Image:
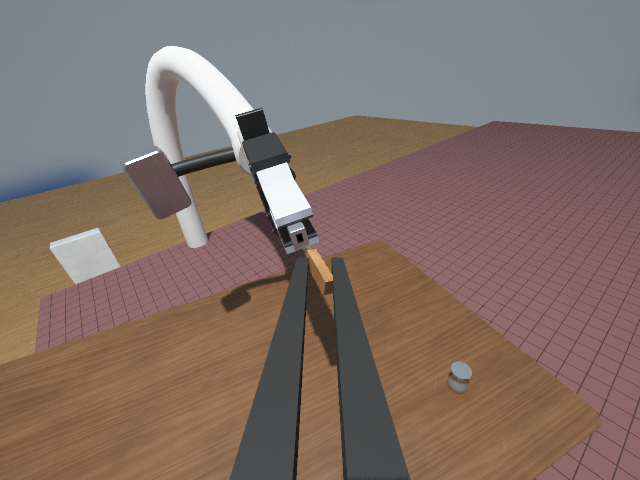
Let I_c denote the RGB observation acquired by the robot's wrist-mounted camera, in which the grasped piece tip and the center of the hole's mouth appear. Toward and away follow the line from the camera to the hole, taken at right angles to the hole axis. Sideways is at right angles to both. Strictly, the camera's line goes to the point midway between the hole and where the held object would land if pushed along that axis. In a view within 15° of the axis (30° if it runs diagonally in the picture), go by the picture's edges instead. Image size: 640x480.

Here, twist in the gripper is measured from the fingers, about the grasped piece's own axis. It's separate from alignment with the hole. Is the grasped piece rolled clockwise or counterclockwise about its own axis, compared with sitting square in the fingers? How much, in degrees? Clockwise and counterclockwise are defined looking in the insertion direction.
Hard to tell from this view: probably between 14 deg clockwise and 17 deg counterclockwise. A closer look or another angle would help.
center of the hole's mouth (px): [300, 238]
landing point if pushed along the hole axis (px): [299, 235]
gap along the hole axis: 16.0 mm
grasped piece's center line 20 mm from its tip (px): [319, 271]
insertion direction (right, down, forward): [-0.32, -0.51, 0.80]
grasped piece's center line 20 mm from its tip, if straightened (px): [317, 270]
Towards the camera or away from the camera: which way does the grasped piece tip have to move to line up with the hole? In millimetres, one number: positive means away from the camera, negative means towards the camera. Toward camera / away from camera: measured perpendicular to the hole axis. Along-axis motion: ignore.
2.4
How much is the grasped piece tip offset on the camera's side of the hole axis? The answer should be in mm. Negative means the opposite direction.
2.4
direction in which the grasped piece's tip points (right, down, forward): [-0.37, -0.55, 0.75]
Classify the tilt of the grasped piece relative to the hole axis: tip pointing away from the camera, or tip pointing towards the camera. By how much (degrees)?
4 deg towards
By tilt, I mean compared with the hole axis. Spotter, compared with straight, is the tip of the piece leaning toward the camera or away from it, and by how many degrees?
Toward the camera, 4°
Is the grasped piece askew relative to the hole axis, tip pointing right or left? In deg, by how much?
2 deg left
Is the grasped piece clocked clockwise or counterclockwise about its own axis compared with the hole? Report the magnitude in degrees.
Hard to tell from this view: somewhere between 41 deg clockwise and 10 deg clockwise. A closer look or another angle would help.
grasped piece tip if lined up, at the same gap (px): [307, 252]
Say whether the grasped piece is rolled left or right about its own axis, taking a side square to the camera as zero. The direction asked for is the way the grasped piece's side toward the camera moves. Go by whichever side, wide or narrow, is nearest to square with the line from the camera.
right
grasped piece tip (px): [306, 249]
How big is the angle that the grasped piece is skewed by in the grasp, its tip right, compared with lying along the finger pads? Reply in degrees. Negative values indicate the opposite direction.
-22
